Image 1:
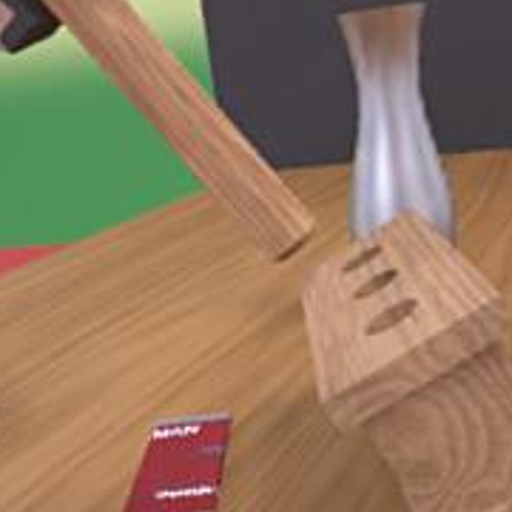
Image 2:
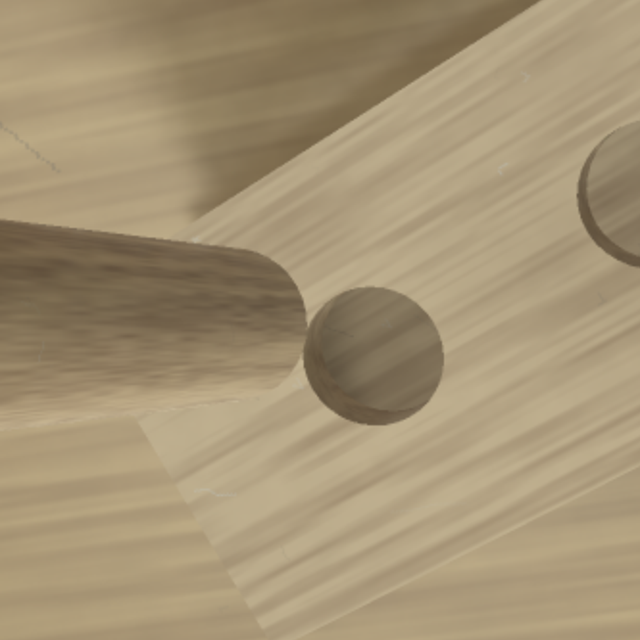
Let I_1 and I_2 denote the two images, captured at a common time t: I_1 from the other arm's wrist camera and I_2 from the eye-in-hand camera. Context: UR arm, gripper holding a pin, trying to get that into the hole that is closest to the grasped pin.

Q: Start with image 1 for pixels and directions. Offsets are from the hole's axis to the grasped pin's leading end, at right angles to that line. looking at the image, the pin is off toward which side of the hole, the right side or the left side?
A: the left side
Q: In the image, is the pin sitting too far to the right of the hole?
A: No
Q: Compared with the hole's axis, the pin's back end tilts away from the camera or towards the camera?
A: away
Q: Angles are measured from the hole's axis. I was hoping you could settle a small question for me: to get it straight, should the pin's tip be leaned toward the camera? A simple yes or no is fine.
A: No
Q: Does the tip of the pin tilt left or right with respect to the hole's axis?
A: right
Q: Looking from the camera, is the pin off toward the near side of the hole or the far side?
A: Near side
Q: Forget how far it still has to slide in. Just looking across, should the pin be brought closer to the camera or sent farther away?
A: farther away
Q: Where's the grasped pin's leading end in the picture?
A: [298, 247]
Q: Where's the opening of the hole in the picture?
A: [390, 316]
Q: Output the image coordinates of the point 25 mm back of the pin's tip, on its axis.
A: [206, 142]
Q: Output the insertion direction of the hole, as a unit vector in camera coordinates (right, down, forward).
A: [0.55, 0.81, 0.22]
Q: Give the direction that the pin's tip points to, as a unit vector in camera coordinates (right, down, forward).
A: [0.66, 0.74, 0.14]
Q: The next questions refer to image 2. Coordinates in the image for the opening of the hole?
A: [372, 356]
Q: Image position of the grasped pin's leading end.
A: [238, 325]
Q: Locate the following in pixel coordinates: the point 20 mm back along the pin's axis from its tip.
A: [140, 325]
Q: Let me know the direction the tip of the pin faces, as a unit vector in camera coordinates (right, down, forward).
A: [0.43, 0.00, 0.90]
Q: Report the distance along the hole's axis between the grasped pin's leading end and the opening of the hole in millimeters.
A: 20.9 mm
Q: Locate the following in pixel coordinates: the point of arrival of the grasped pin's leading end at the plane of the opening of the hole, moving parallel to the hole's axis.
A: [311, 287]
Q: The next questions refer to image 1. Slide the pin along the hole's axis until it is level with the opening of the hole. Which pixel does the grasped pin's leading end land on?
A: [358, 339]
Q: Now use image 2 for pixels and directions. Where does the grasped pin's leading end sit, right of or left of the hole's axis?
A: left
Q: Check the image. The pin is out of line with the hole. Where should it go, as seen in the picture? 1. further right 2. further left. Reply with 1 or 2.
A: 1
